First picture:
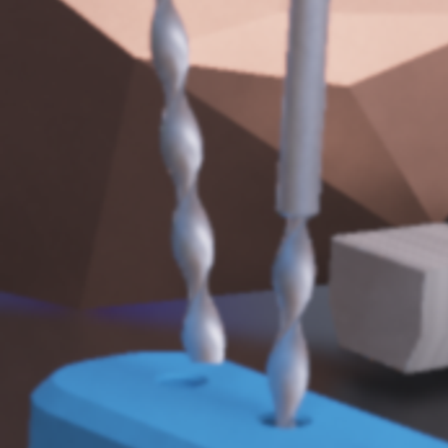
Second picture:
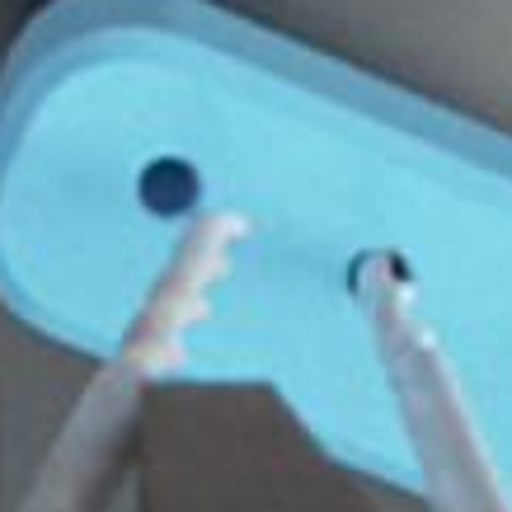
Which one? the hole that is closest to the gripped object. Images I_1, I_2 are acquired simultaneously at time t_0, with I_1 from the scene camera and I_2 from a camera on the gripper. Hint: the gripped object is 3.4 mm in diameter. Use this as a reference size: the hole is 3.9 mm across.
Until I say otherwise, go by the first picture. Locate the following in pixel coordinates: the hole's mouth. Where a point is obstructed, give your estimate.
(181, 380)
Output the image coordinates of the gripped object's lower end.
(206, 361)
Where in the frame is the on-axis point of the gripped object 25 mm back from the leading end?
(172, 77)
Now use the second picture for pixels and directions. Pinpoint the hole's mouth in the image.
(167, 188)
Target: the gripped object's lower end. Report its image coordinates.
(219, 221)
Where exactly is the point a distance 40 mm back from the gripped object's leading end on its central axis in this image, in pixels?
(102, 440)
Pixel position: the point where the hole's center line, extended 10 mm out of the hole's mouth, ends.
(174, 232)
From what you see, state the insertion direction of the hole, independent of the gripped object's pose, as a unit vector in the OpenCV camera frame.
[0.01, -0.18, 0.98]
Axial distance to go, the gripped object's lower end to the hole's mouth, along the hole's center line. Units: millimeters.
3 mm
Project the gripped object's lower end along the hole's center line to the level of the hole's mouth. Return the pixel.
(216, 210)
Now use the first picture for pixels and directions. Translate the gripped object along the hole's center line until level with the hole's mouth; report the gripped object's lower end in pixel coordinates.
(204, 389)
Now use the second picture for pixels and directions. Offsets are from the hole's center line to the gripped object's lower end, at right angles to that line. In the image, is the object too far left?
No
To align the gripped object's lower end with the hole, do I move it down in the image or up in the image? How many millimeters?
Up, 1 mm
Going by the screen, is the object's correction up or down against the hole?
The correction is up on the screen.
